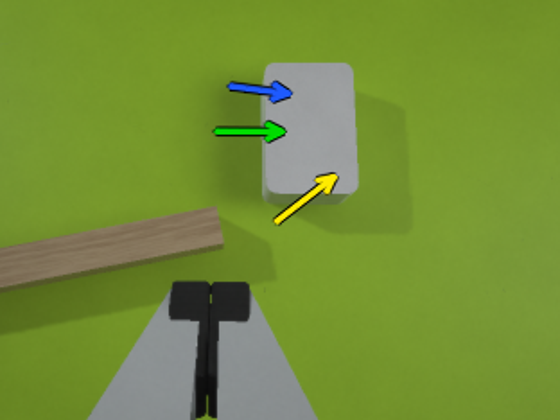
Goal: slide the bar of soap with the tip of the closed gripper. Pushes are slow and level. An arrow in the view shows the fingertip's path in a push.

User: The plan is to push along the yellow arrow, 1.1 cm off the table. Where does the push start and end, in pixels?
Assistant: From (277, 221) to (333, 177)

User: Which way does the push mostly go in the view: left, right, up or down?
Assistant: right

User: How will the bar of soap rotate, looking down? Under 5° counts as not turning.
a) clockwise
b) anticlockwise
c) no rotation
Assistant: b
